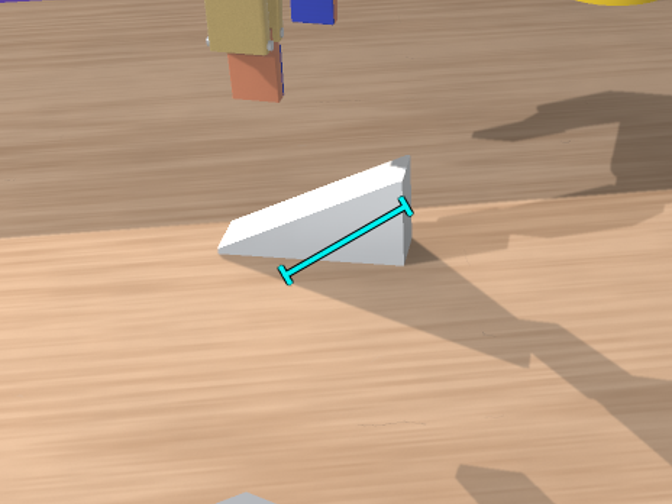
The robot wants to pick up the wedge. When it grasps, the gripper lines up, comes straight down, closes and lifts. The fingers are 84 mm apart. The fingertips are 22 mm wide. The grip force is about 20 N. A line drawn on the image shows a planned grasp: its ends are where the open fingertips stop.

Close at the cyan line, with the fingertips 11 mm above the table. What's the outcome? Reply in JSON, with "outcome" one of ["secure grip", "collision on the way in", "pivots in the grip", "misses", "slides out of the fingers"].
{"outcome": "secure grip"}
